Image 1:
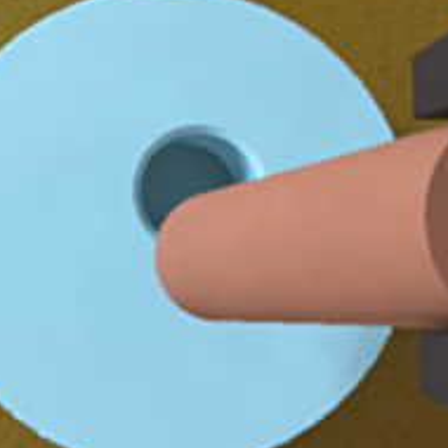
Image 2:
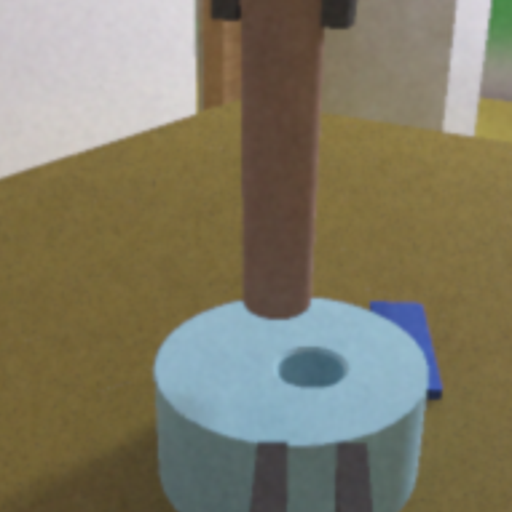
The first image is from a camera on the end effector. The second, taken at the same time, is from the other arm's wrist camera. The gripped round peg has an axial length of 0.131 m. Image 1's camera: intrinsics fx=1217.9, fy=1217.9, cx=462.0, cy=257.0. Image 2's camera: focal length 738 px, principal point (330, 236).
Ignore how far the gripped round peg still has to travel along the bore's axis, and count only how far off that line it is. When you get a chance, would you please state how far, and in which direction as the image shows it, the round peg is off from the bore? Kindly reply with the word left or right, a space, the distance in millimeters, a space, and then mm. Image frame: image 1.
left 1.3 mm
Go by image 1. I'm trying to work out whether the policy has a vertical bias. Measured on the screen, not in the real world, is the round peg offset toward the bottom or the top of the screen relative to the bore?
Bottom
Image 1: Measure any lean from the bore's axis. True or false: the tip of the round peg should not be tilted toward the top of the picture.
False
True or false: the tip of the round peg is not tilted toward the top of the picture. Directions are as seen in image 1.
True
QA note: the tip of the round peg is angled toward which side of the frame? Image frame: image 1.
Left
